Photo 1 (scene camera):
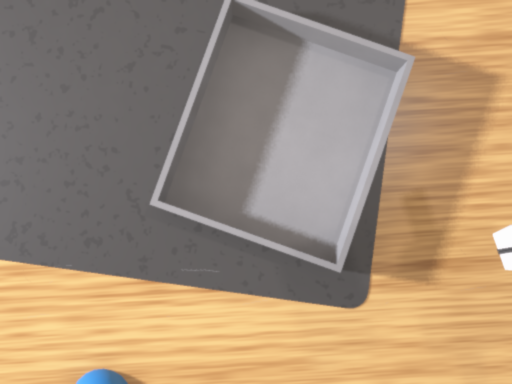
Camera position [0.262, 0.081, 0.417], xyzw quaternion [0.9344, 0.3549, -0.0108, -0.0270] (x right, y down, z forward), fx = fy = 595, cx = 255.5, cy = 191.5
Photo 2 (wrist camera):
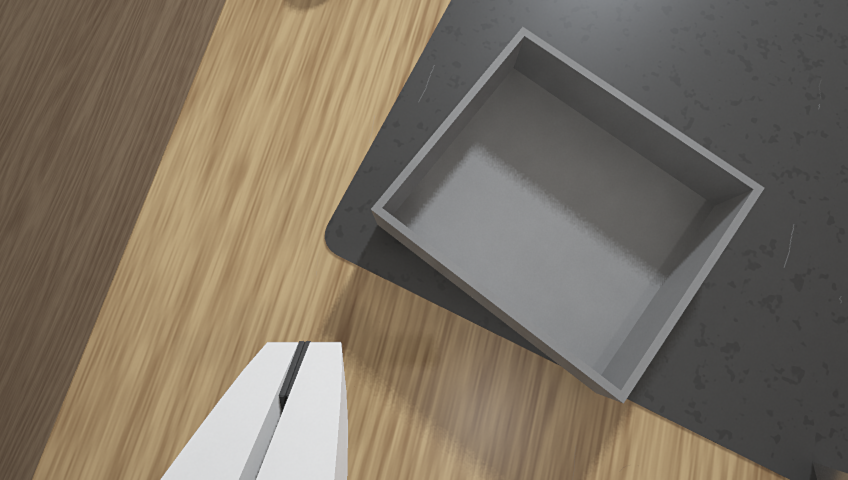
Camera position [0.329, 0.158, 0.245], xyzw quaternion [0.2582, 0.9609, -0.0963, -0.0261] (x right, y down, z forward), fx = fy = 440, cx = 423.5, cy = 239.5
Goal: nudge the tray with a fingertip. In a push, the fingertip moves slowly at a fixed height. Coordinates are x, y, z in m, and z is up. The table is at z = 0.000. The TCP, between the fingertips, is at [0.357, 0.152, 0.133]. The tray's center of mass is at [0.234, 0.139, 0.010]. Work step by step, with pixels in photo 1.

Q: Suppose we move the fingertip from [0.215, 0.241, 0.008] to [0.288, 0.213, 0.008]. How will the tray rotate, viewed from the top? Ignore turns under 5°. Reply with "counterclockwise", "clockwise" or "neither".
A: Center of mass: [281, 135]
Path: [358, 11] to [411, 108]
Looking along the push, its line passes 0.088 m left of the center of mass.
Pushing on the left turns it clockwise.
Answer: clockwise
